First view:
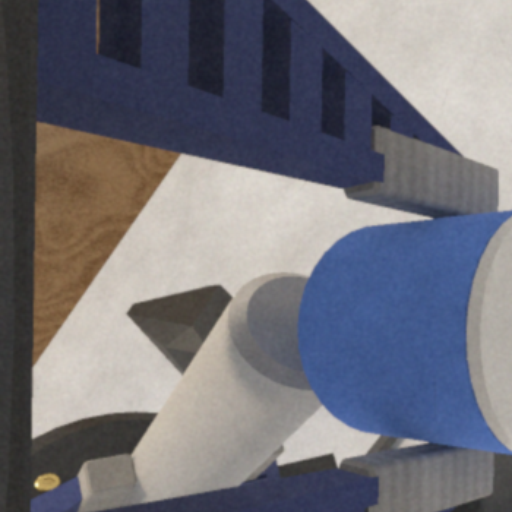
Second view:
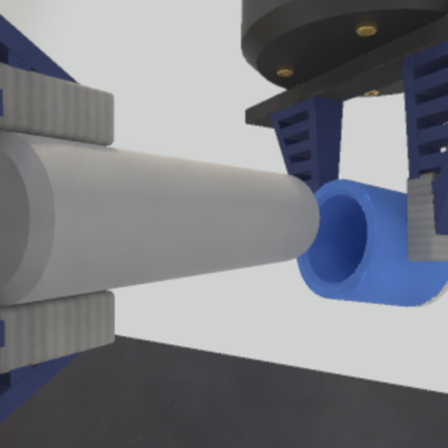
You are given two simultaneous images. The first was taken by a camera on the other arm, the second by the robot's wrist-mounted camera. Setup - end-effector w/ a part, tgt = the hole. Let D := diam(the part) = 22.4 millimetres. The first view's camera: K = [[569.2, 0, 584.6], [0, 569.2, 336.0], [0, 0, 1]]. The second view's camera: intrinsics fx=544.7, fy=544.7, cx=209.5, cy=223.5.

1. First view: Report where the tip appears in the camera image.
[308, 323]
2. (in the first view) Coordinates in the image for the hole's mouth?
[392, 329]
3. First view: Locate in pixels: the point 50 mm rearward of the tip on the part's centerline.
[215, 434]
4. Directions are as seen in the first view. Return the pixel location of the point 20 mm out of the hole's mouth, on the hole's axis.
[310, 328]
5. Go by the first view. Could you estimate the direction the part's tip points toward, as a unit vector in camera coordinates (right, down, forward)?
[0.68, -0.47, -0.57]
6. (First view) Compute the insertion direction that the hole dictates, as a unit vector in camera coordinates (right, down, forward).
[0.87, 0.02, -0.49]
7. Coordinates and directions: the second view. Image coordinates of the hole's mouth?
[331, 238]
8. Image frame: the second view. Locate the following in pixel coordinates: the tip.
[281, 217]
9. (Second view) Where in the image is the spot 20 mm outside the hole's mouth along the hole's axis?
[269, 227]
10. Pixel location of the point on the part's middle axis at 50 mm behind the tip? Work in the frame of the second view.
[159, 218]
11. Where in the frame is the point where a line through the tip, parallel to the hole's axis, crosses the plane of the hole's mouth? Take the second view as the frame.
[330, 226]
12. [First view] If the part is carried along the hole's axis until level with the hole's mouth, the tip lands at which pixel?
[376, 324]
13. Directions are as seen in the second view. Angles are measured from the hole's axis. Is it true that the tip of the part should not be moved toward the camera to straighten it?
No
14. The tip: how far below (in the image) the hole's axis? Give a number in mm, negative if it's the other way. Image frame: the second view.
-3
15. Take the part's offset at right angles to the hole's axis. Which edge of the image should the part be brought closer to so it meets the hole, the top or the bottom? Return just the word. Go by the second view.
bottom
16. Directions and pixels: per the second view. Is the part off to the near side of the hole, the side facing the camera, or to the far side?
far
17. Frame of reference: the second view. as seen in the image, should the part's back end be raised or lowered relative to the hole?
it should be raised.
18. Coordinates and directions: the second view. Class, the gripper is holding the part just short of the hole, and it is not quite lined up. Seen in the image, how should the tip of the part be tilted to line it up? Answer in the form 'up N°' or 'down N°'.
down 5°
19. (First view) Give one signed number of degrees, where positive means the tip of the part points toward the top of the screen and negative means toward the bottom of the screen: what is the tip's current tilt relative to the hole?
29
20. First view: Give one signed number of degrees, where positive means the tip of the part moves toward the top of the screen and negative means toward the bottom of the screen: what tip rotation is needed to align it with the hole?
-29
